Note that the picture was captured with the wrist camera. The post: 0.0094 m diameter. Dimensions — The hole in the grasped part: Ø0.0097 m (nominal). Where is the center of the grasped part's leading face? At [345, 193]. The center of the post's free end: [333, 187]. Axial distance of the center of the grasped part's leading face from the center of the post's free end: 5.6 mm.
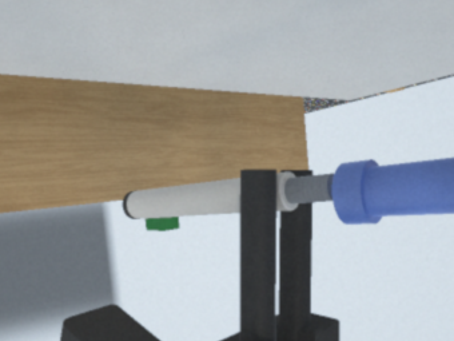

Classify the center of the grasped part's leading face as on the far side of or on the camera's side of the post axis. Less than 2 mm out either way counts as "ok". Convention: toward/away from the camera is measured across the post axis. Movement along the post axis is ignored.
Camera's side

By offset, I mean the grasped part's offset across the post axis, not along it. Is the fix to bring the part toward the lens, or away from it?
Away from the lens, 3 mm.

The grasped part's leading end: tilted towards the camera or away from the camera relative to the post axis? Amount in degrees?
0°
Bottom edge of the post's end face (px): [334, 200]
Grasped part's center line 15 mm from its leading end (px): [393, 190]
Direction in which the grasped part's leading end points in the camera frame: [-0.75, 0.04, 0.66]
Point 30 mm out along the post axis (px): [429, 178]
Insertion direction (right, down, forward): [-0.75, 0.04, 0.66]
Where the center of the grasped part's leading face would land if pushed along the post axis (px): [329, 195]
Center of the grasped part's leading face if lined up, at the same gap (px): [349, 185]
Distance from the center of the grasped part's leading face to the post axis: 4 mm
